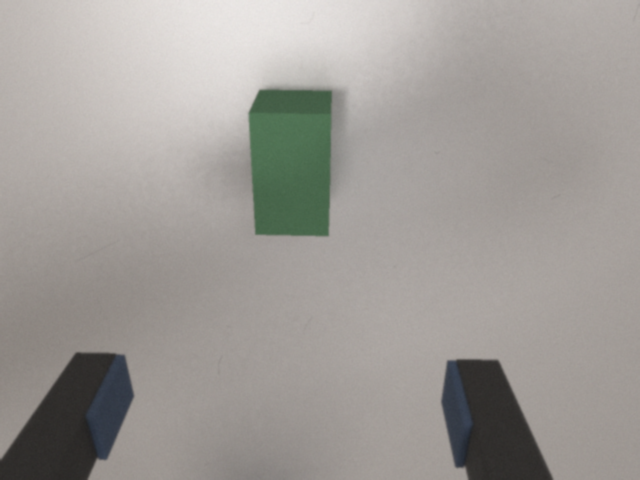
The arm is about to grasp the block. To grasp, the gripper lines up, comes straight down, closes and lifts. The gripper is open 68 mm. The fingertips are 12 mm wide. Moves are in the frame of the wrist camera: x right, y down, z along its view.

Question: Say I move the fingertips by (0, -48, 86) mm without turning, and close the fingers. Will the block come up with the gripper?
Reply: Yes.

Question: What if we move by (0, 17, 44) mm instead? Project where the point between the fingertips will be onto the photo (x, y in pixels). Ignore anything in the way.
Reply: (295, 397)

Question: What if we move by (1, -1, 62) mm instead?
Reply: (301, 328)

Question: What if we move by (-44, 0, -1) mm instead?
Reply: (82, 378)

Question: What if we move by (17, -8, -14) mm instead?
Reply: (372, 354)
